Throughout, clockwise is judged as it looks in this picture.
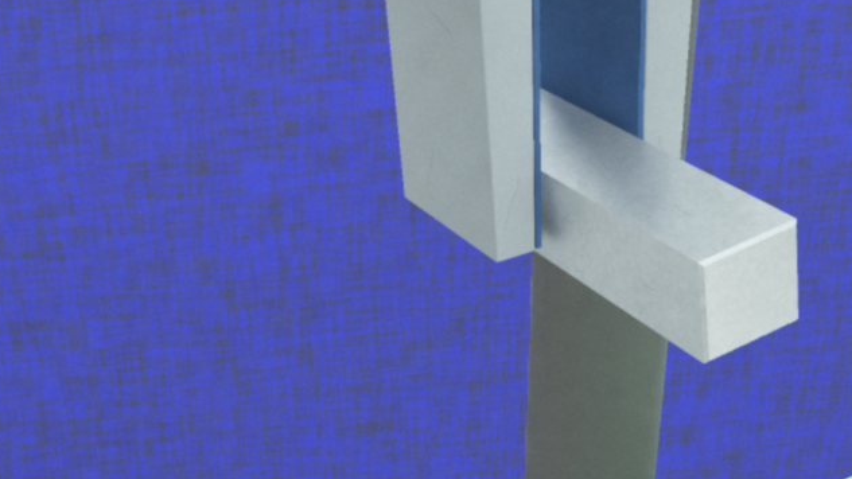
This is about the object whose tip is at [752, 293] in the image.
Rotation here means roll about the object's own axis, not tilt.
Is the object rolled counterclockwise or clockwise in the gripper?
counterclockwise
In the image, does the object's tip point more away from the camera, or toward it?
toward
